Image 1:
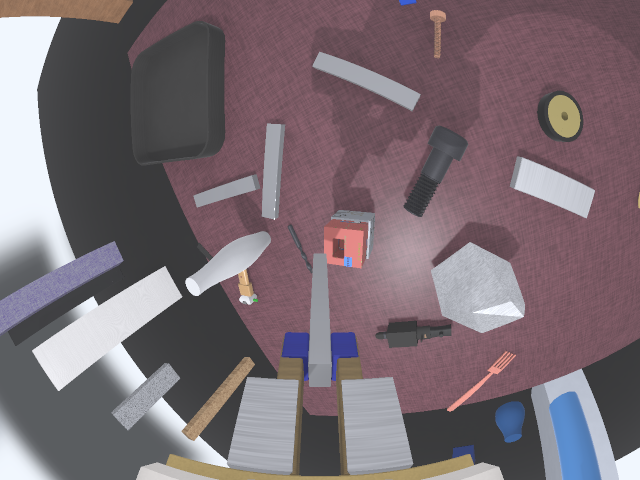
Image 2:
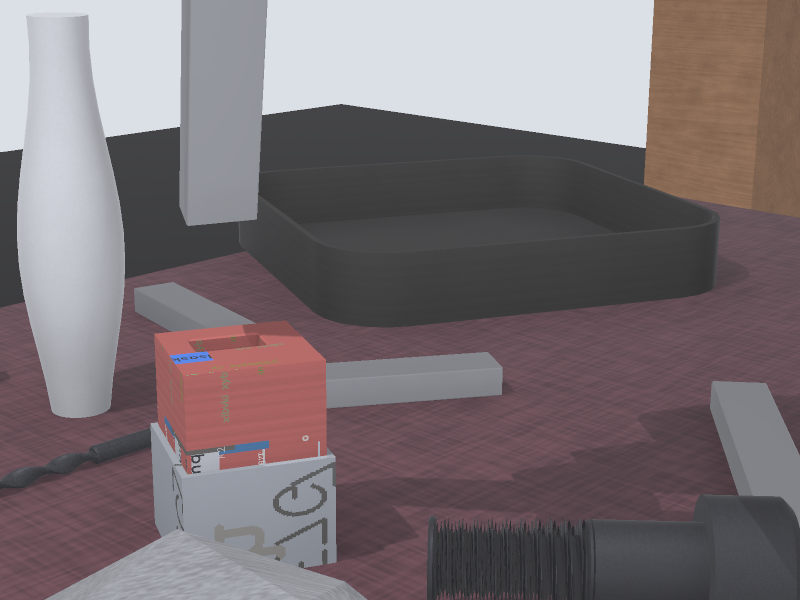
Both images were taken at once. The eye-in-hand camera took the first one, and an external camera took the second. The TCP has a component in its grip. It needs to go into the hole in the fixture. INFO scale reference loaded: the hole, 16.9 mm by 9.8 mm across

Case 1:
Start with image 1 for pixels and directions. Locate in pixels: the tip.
(319, 263)
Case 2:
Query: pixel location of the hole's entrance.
(338, 248)
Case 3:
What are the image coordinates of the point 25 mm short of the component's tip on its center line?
(319, 282)
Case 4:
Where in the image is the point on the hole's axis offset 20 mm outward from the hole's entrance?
(330, 258)
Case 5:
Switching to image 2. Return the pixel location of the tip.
(218, 211)
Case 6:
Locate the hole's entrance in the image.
(227, 342)
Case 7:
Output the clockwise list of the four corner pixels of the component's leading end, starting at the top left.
(178, 204), (247, 198), (257, 219), (187, 226)
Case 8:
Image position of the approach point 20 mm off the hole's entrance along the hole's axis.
(225, 260)
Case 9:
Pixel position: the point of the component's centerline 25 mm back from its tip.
(220, 117)
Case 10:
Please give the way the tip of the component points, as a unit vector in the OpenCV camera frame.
[-0.10, 0.81, 0.58]
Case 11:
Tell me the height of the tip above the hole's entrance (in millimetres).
30.5
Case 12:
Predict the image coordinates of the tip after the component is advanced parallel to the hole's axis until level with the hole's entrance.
(221, 336)
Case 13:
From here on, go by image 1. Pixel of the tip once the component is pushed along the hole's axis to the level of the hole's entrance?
(332, 248)
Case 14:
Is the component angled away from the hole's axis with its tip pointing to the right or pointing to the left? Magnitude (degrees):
20 degrees left
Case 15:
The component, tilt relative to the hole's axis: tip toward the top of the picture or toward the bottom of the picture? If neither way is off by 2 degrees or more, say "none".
none
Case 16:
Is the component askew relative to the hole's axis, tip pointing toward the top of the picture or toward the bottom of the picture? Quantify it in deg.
1 degree up
